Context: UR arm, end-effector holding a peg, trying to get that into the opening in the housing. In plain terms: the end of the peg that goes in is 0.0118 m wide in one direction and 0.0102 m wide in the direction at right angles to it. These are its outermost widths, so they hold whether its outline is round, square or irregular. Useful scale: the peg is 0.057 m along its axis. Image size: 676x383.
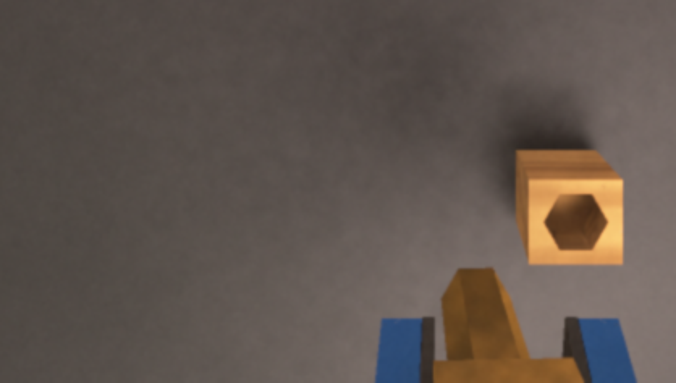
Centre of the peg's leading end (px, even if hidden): (475, 297)
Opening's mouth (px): (575, 222)
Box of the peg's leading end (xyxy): [446, 269, 504, 324]
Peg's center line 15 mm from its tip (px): (483, 335)
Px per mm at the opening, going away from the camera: 5.0
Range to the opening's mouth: 16.1 cm
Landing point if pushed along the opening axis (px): (471, 253)
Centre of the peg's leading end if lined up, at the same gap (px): (597, 260)
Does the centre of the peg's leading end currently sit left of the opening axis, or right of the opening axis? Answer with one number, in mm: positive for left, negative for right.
22
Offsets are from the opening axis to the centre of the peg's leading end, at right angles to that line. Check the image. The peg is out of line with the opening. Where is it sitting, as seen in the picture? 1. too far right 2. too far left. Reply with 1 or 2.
2
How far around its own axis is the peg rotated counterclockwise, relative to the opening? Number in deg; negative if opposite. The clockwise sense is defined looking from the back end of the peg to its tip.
0
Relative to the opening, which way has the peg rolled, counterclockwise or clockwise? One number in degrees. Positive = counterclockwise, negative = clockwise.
0
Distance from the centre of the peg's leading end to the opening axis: 22 mm
